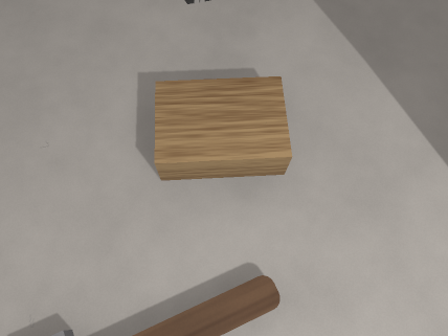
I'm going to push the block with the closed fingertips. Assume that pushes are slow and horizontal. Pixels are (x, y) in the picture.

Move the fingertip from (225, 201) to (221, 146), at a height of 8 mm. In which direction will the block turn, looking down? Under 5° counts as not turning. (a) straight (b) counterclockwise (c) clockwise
a

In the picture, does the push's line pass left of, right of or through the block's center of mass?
Through it

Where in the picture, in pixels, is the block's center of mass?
(220, 128)

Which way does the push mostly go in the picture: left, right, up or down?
up
